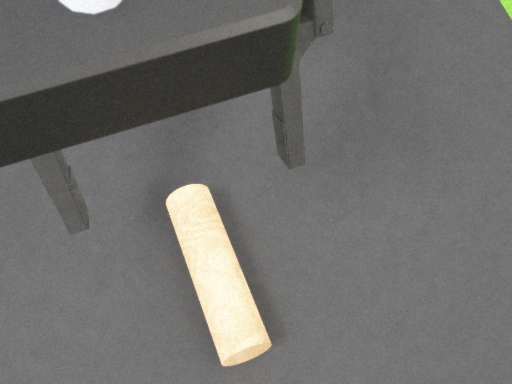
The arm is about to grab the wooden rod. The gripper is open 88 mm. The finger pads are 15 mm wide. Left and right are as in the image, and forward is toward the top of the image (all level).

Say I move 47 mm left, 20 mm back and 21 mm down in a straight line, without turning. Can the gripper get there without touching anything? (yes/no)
no
